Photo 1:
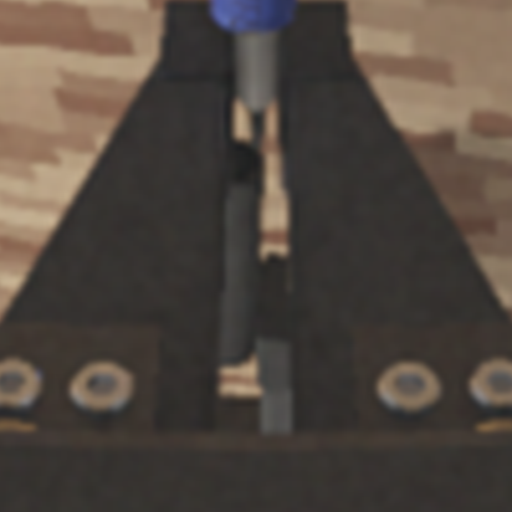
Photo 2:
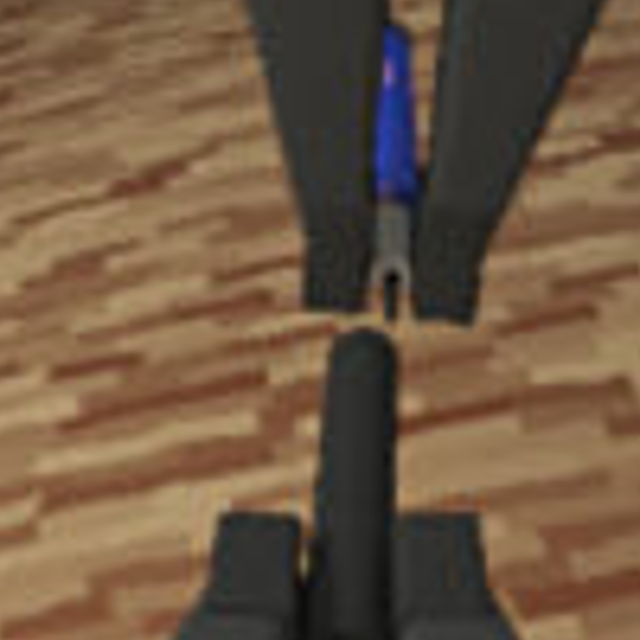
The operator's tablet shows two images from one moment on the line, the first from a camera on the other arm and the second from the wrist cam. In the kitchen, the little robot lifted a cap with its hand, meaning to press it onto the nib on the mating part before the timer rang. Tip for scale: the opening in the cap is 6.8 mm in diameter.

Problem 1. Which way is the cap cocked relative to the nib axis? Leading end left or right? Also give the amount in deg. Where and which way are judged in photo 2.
2° right
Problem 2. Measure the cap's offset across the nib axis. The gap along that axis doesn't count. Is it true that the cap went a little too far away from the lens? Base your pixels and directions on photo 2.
Yes
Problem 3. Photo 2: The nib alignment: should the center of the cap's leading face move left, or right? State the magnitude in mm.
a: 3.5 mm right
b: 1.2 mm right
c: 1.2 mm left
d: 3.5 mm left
a
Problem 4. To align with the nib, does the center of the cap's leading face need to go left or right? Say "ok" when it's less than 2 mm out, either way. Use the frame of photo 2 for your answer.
right
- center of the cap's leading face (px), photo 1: (234, 160)
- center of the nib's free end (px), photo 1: (257, 144)
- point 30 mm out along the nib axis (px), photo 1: (259, 263)
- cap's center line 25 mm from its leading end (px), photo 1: (233, 258)
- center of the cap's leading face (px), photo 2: (364, 356)
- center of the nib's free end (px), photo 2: (391, 318)
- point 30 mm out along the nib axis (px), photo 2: (395, 463)
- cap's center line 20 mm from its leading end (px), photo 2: (357, 452)
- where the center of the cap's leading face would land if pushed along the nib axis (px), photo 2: (364, 329)
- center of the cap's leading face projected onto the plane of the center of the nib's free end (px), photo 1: (233, 133)
